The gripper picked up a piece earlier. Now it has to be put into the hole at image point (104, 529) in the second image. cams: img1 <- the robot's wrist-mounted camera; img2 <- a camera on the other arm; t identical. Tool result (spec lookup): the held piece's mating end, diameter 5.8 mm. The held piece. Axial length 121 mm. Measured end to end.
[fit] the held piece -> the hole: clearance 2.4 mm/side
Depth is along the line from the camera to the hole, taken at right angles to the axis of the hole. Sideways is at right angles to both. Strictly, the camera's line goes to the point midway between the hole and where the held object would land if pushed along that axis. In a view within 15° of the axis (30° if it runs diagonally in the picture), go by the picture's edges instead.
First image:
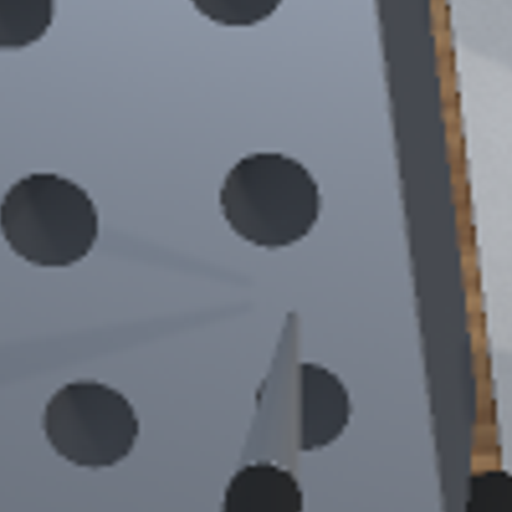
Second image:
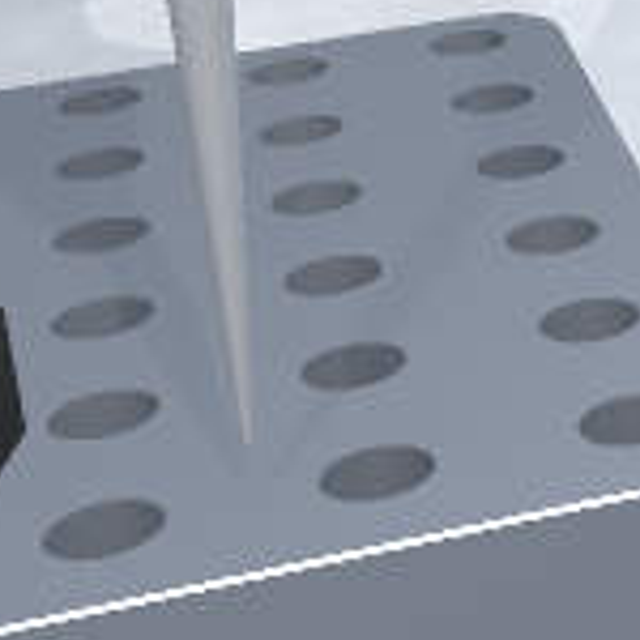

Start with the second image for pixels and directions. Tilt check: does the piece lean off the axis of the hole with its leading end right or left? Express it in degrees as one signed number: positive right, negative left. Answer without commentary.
-2
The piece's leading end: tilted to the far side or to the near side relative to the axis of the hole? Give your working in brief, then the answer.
If it were straight, the piece would be seen about 64° from end-on
It's seen about 60° from end-on
Its tail end leans 64 - 60 = 4° to the near side, so its leading end points to the far side
So: Far side
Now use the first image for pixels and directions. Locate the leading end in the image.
(292, 315)
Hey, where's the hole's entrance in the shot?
(302, 406)
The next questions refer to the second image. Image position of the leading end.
(248, 438)
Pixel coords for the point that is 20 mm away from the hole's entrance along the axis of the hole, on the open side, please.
(71, 326)
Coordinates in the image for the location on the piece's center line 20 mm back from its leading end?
(226, 240)
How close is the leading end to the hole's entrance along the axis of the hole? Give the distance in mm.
6.8 mm
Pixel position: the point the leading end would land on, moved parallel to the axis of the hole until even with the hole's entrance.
(258, 506)
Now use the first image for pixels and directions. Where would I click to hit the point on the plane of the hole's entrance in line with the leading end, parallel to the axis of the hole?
(300, 293)
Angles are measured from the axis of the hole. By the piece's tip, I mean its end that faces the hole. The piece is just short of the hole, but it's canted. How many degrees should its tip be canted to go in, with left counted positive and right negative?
-3°
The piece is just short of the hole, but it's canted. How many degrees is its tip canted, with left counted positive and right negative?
+3°
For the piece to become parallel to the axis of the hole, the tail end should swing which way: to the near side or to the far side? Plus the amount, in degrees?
3° to the far side
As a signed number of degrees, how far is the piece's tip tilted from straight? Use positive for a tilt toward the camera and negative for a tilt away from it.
-3°
